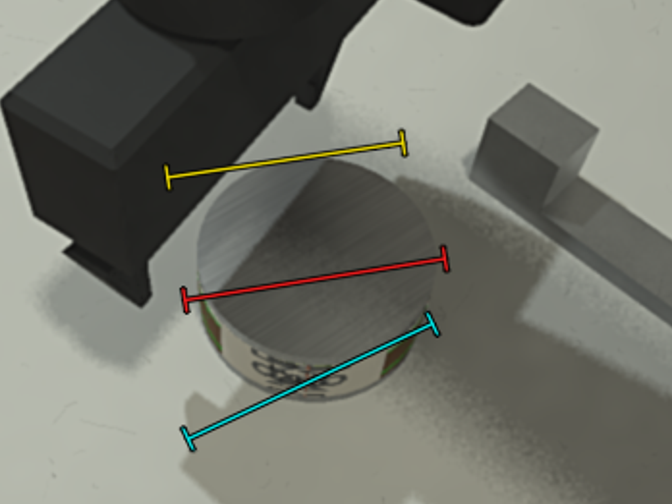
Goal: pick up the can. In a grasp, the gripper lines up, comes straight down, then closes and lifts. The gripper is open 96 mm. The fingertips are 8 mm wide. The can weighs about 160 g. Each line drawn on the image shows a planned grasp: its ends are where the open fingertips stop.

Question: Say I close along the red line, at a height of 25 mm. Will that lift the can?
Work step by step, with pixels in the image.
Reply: Open fingertips: [185, 300] and [444, 258]
Way in: clear.
The fingers overlap it by 10 mm from their tips.
Width at the pads: 84 mm
Once gripped, the pads press on it head-on.
Weight: about 160 g
Center of mass: [313, 276], 6 mm horizontally from the middle of where it's gripped
The pads can hold that.
Answer: Yes.
